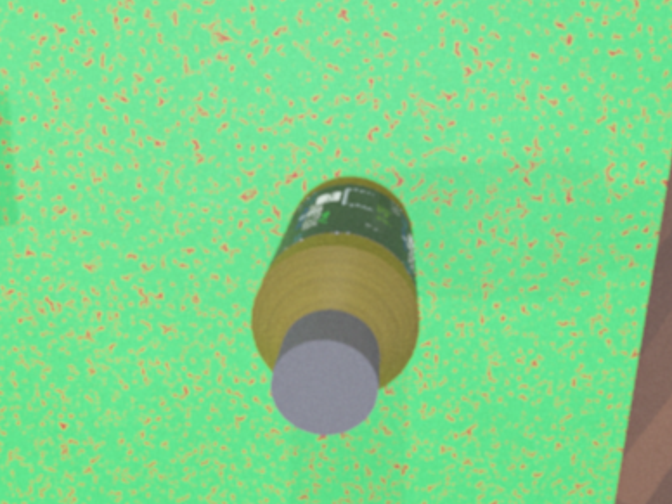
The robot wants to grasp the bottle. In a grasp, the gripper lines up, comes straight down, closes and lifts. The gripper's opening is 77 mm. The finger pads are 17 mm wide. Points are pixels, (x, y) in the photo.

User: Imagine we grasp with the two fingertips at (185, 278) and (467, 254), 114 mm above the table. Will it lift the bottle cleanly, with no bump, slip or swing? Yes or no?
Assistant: No
